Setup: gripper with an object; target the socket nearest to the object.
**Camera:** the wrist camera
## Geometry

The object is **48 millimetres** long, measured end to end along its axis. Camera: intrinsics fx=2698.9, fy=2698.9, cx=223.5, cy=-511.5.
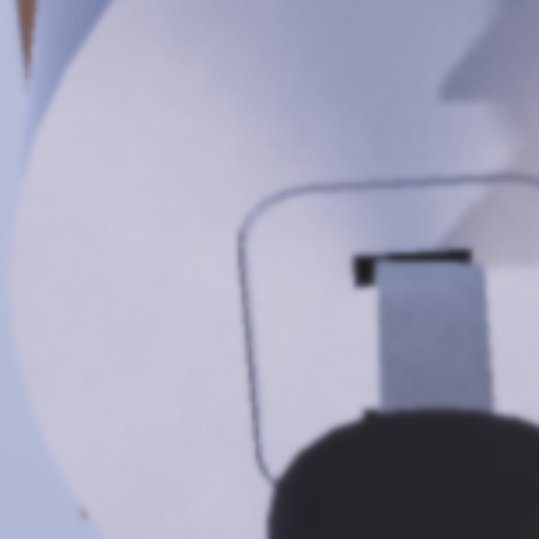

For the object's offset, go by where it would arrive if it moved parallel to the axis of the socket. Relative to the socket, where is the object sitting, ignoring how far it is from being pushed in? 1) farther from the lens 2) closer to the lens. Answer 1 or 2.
2
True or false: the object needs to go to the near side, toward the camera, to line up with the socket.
False
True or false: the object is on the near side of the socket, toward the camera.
True
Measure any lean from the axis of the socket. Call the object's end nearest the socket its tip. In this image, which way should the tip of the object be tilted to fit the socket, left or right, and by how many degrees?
Left, 2.1 degrees
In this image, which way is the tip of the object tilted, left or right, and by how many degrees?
Right, 2.1 degrees
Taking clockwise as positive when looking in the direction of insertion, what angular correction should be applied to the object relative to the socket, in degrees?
-4.2°
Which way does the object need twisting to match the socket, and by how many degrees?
Counterclockwise, 4.2°
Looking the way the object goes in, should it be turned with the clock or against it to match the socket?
Against it
